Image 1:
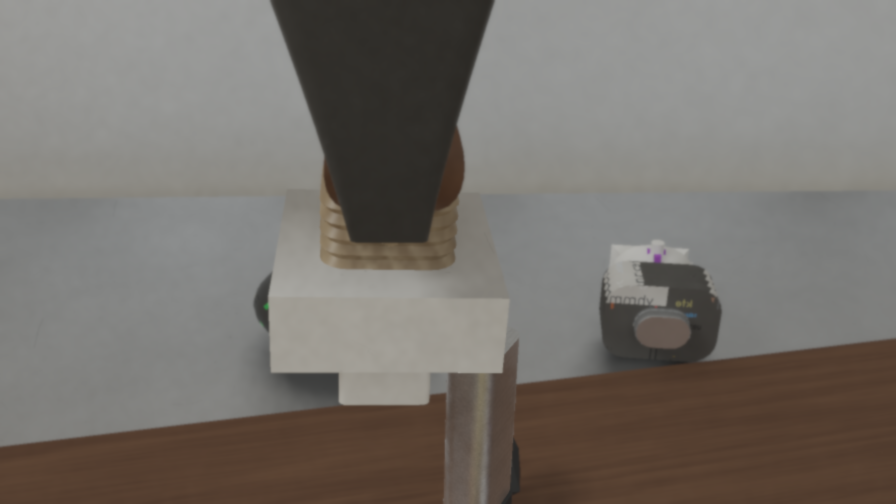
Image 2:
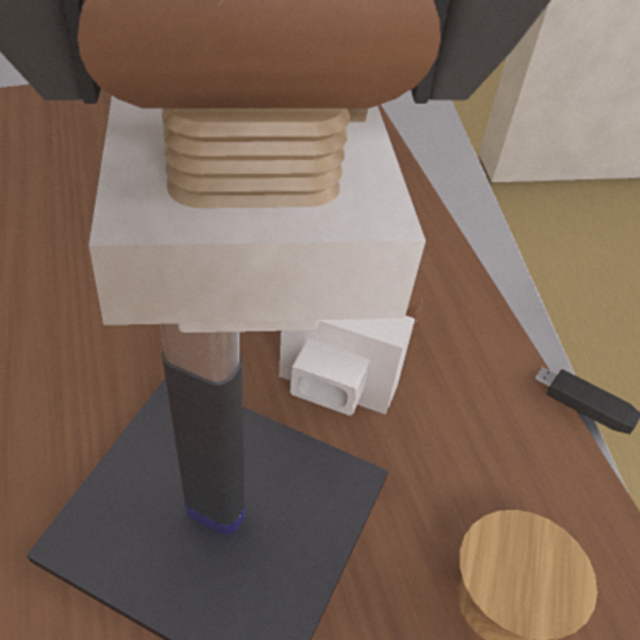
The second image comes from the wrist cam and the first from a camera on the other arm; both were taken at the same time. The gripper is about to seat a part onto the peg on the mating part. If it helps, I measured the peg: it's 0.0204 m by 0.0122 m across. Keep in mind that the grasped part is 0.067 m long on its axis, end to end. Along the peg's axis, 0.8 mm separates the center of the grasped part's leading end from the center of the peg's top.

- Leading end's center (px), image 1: (382, 369)
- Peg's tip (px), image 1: (484, 343)
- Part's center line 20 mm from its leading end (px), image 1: (385, 289)
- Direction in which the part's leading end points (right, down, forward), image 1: [-0.06, 0.89, 0.45]
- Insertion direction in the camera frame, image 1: [-0.02, 0.90, 0.43]
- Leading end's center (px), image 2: (246, 298)
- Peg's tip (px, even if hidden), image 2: (190, 226)
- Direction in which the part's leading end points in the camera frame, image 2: [-0.03, 0.67, 0.74]
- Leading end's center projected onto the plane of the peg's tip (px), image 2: (246, 301)
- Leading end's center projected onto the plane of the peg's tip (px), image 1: (382, 372)

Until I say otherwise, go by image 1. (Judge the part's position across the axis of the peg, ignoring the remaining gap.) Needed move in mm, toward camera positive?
-13 mm

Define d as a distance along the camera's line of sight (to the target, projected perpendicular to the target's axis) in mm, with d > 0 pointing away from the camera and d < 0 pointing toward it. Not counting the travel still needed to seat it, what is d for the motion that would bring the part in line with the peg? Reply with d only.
13

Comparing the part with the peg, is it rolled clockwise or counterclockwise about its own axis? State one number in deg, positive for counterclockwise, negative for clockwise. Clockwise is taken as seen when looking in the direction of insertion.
32

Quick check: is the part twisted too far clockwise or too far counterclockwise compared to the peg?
counterclockwise

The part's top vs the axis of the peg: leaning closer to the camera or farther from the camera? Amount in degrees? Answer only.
2° closer

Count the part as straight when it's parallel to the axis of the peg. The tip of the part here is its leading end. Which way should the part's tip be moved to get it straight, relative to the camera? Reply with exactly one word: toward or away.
toward

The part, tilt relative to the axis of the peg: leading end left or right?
Left

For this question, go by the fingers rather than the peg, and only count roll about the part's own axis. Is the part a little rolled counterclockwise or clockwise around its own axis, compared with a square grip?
Counterclockwise

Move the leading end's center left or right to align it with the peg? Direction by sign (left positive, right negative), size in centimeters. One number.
-2.3

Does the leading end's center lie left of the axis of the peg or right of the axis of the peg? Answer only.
Left
